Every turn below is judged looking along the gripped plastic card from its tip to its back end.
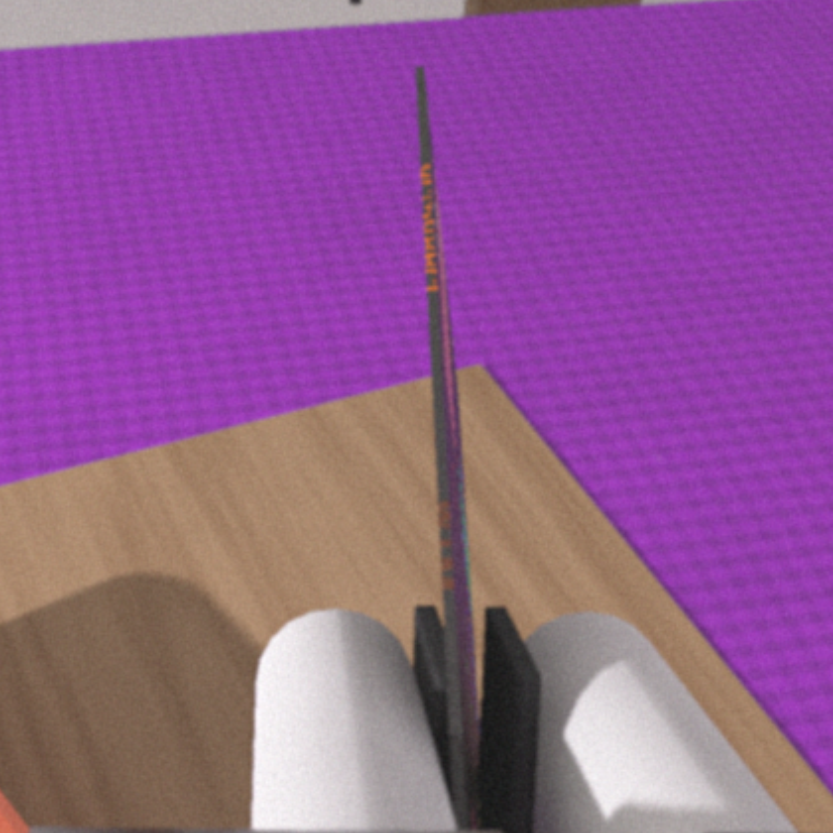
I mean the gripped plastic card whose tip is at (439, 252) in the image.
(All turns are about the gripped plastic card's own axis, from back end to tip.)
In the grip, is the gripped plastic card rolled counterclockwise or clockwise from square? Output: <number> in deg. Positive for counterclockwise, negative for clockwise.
-10

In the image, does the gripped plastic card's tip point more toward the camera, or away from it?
Away

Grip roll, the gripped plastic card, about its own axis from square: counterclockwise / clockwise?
Clockwise
